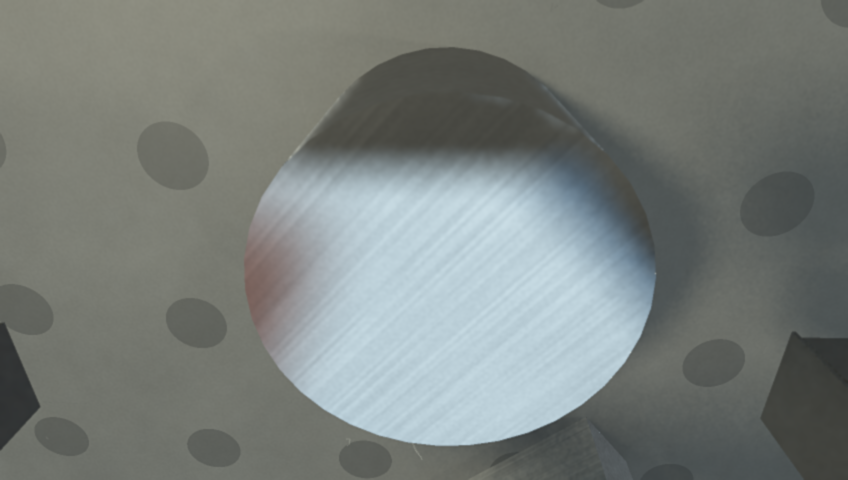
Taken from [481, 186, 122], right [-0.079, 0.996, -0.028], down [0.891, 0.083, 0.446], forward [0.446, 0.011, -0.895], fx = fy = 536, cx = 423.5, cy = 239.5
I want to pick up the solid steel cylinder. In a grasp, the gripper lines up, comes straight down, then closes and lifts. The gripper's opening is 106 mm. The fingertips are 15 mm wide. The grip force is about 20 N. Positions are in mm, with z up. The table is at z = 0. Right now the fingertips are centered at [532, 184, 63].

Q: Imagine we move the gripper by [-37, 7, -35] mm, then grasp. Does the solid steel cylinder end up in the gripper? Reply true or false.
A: false

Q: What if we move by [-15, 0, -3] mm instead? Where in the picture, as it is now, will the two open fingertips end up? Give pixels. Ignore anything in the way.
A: [7, 266] and [802, 273]

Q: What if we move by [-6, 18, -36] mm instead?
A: [234, 232] and [772, 235]
